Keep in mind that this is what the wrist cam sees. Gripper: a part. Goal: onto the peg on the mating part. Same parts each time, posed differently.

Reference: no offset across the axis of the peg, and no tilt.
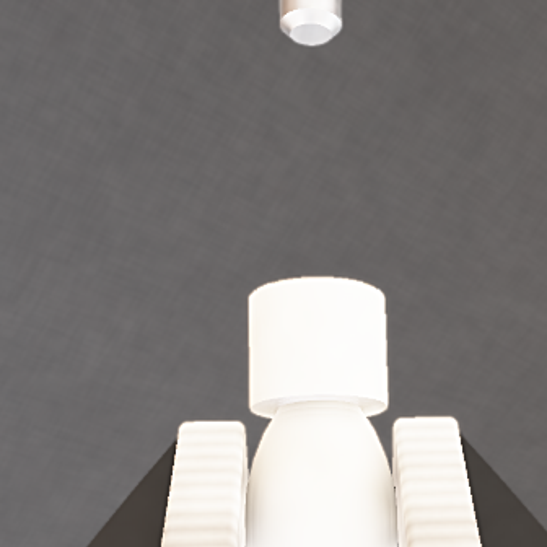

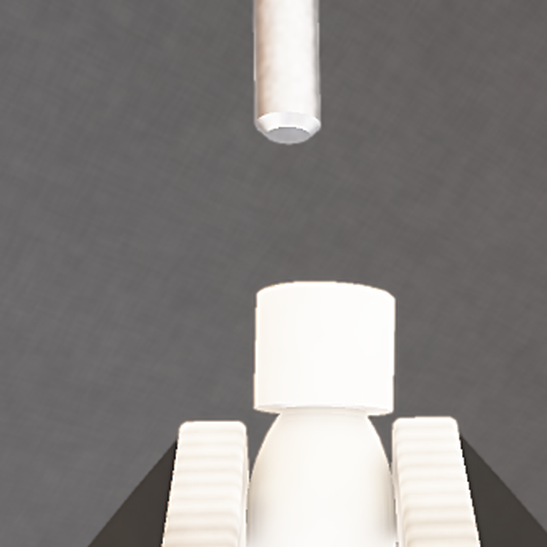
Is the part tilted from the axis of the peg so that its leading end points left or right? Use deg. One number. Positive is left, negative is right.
-2
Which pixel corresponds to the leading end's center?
[325, 295]
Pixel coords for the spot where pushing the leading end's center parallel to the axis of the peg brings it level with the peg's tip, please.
[322, 144]
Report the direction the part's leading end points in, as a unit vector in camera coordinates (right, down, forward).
[0.02, -1.00, 0.05]

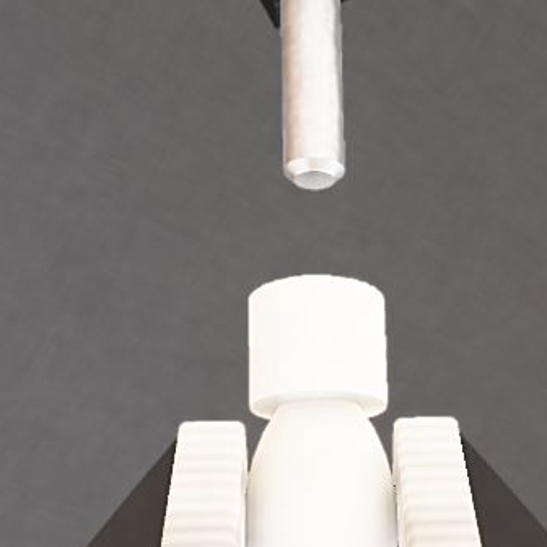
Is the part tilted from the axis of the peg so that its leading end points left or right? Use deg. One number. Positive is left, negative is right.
0
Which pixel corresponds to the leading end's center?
[316, 298]
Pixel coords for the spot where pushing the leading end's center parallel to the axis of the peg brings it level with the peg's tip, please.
[313, 173]
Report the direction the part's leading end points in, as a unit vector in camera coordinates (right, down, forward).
[-0.04, -0.98, 0.20]

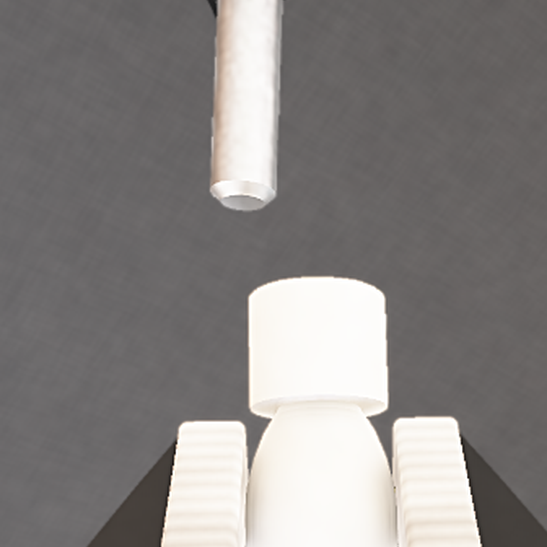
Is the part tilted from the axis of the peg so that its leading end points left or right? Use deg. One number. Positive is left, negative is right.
3
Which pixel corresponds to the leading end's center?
[316, 297]
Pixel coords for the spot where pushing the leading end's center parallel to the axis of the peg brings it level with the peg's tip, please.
[318, 217]
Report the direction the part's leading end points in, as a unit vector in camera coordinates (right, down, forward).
[-0.04, -0.99, 0.15]

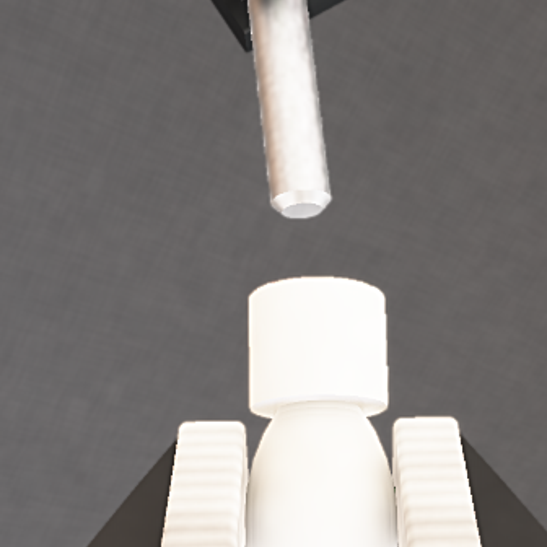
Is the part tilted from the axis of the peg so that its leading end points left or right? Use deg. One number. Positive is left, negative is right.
-5
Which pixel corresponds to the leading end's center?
[316, 297]
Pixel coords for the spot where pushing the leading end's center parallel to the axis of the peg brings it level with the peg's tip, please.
[304, 191]
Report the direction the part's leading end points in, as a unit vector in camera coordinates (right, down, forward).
[-0.04, -0.99, 0.15]

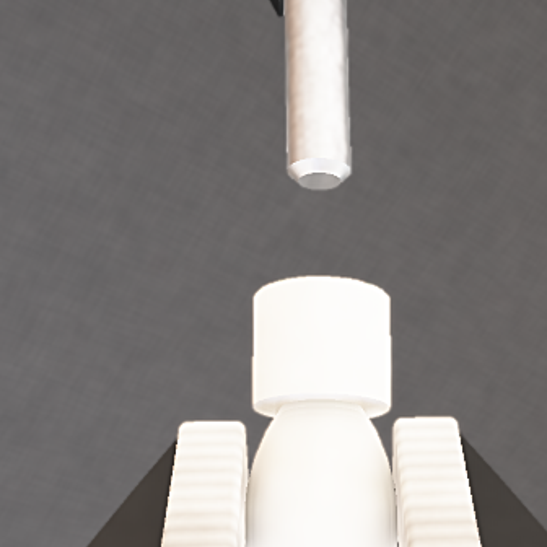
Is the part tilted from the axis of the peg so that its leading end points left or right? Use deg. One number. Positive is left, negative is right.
-1
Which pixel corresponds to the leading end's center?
[322, 297]
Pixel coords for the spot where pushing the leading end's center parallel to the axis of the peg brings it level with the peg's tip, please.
[319, 187]
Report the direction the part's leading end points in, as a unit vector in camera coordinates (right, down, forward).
[-0.01, -0.99, 0.16]

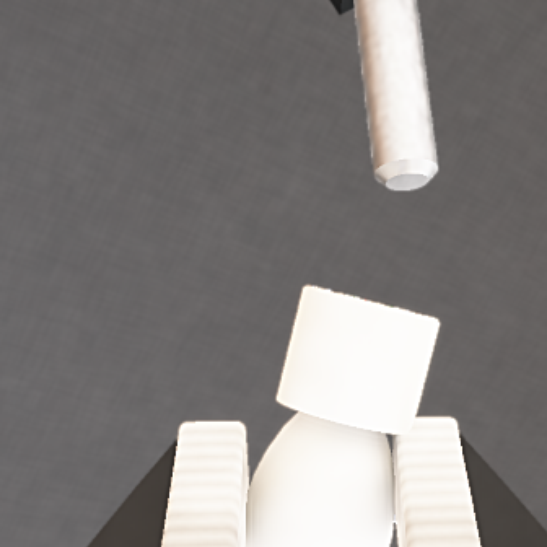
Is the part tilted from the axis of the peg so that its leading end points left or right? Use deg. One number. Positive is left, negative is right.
-21
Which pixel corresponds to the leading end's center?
[372, 302]
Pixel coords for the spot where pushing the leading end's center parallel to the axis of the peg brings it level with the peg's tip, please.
[358, 185]
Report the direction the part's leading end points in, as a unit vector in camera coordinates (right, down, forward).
[0.25, -0.96, -0.13]

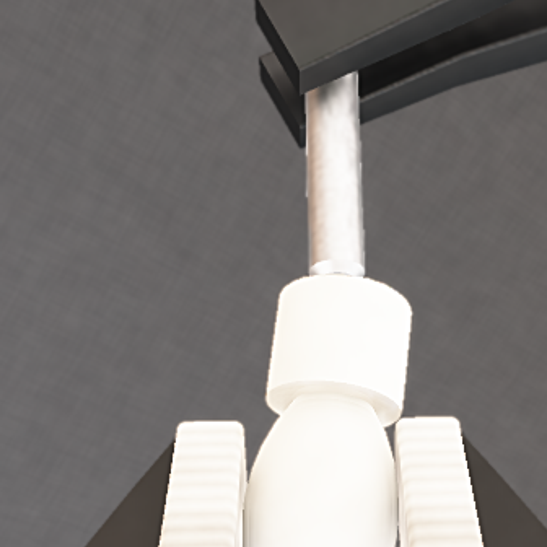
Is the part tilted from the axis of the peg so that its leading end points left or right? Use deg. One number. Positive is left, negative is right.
-8
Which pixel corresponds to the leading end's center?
[345, 304]
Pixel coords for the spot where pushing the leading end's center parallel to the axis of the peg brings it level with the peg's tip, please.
[343, 234]
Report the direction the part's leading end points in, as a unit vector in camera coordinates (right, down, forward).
[0.08, -0.94, 0.32]
